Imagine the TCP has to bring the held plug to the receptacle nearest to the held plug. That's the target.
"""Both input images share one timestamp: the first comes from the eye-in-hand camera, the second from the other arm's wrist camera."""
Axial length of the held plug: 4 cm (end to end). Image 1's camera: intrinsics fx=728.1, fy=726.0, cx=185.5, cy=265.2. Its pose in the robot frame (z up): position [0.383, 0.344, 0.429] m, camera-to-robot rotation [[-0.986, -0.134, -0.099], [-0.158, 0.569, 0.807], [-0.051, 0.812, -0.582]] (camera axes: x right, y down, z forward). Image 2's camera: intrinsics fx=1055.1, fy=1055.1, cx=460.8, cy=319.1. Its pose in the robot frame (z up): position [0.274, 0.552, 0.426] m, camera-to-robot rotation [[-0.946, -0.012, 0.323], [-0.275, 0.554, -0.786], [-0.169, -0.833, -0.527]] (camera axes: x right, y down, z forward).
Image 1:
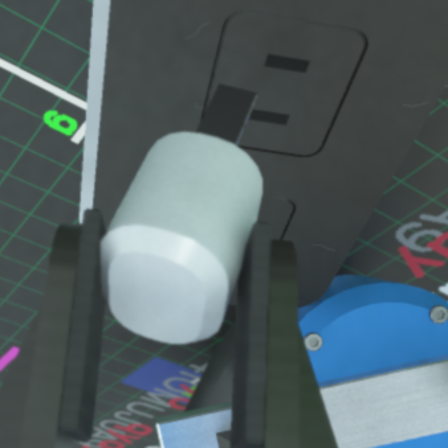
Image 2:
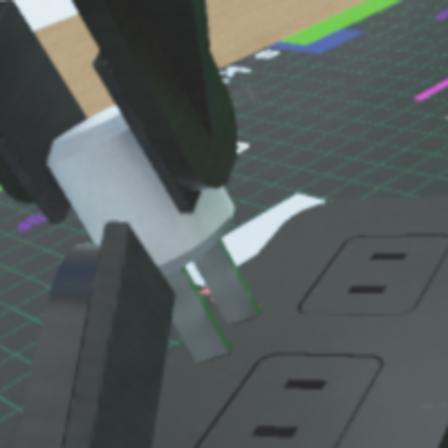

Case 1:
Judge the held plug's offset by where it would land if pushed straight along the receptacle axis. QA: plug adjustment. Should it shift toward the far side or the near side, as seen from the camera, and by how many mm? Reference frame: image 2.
Near side, 6.8 mm
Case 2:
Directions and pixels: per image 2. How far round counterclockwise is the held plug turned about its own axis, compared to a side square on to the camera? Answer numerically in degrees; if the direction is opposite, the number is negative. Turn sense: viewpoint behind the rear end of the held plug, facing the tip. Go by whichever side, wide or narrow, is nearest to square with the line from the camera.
-35
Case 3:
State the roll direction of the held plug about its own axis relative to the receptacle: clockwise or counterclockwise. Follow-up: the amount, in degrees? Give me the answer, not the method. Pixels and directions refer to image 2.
6 degrees counterclockwise
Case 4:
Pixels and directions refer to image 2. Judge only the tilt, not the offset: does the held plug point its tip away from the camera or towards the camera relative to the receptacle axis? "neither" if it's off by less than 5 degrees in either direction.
Towards
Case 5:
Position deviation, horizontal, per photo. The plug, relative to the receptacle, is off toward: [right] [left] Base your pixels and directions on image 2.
Left
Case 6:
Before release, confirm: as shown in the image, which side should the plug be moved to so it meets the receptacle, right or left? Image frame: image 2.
Right
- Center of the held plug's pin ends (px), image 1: x=233, y=122
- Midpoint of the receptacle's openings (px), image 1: x=277, y=91
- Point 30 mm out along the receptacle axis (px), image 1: x=281, y=219
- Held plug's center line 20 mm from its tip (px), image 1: x=199, y=200
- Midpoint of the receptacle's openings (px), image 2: x=290, y=407
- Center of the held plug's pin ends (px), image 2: x=231, y=338
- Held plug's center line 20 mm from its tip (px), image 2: x=171, y=232
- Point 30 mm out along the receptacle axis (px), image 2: x=240, y=251
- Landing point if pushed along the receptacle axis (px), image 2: x=251, y=397
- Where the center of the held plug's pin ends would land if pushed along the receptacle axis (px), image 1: x=234, y=74
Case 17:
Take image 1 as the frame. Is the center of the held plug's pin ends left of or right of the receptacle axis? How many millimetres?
7.7 mm left
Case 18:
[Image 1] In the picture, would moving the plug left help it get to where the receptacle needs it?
No
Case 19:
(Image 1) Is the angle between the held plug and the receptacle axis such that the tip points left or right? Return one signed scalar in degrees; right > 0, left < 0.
14
